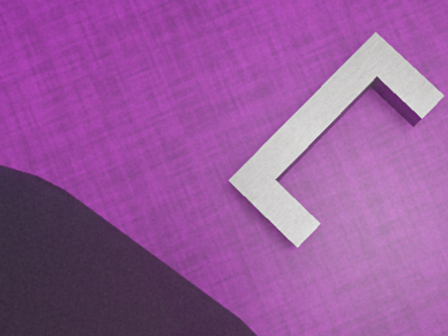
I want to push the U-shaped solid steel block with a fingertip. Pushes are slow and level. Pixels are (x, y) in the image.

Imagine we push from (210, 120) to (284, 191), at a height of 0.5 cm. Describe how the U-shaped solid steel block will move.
It slides, and turns counterclockwise by about 25° (seen from above).
